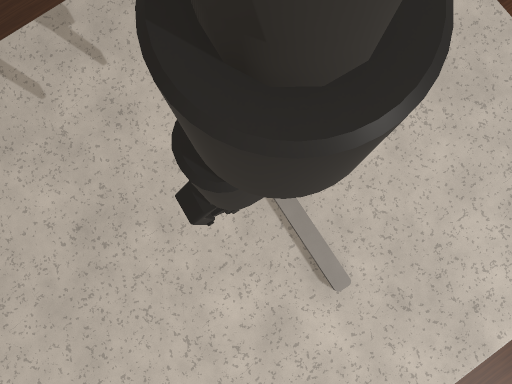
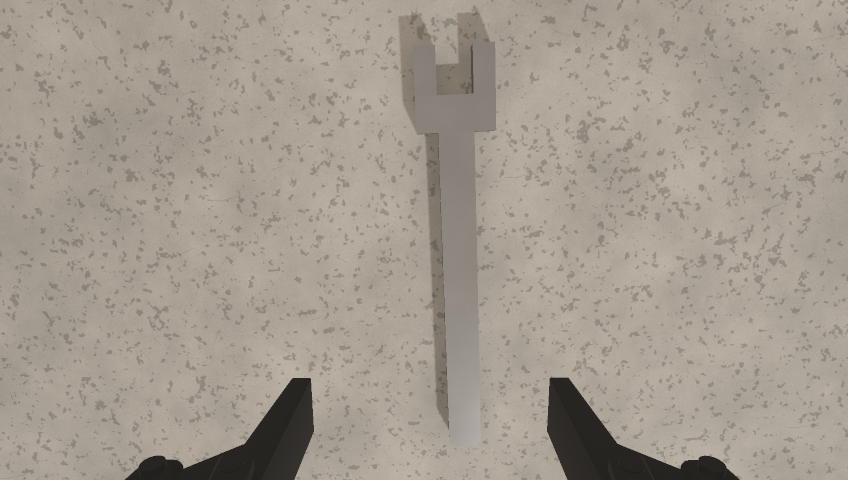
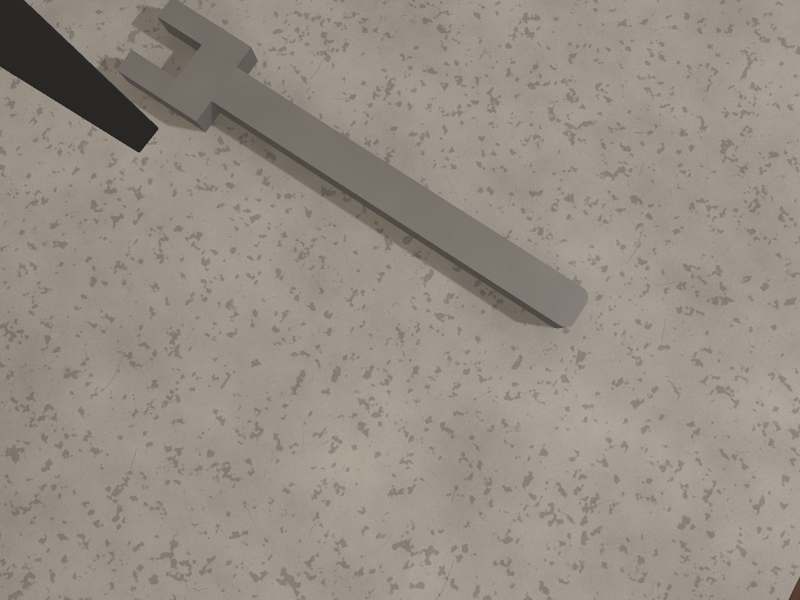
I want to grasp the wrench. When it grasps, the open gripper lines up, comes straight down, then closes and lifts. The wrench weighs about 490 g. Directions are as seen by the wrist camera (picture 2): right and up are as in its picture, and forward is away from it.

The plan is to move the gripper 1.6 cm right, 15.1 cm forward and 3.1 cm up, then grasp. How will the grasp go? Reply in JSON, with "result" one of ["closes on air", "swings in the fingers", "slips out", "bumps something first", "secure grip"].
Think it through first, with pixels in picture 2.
Open fingertips: (398, 263) and (507, 263)
Their height above the table: 0.2 cm
Way in: clear.
The fingers overlap it by 1.0 cm from their tips.
Width at the pads: 1.9 cm
Once gripped, the pads press on it head-on.
Weight: about 490 g
Center of mass: (458, 241), 1.4 cm horizontally from the middle of where it's gripped
The pads can hold that.
Answer: {"result": "secure grip"}

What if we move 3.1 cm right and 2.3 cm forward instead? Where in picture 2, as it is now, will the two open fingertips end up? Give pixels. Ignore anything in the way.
(424, 380) and (624, 379)

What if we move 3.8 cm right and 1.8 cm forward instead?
(446, 384) and (653, 384)
